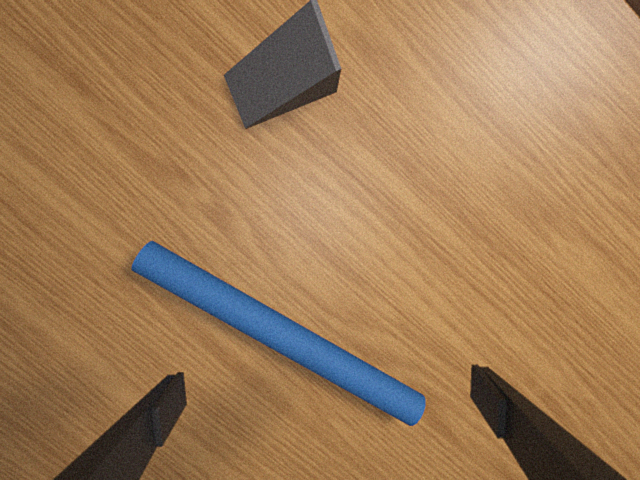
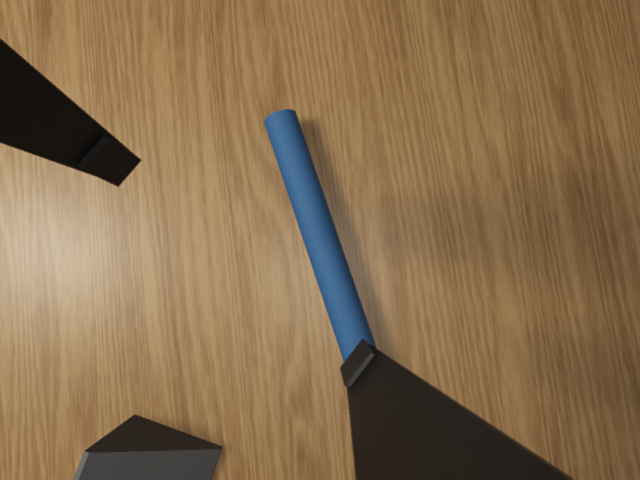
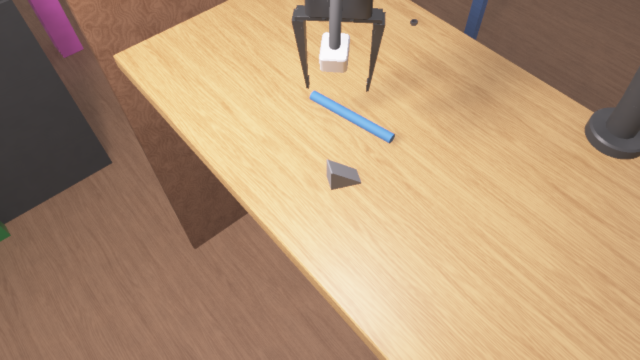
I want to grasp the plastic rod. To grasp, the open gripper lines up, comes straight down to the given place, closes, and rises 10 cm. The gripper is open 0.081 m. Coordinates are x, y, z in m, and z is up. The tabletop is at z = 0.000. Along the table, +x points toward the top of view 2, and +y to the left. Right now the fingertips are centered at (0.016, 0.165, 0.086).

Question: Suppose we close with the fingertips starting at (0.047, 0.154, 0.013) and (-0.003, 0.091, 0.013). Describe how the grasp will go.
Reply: A finger hits the plastic rod on the way in.
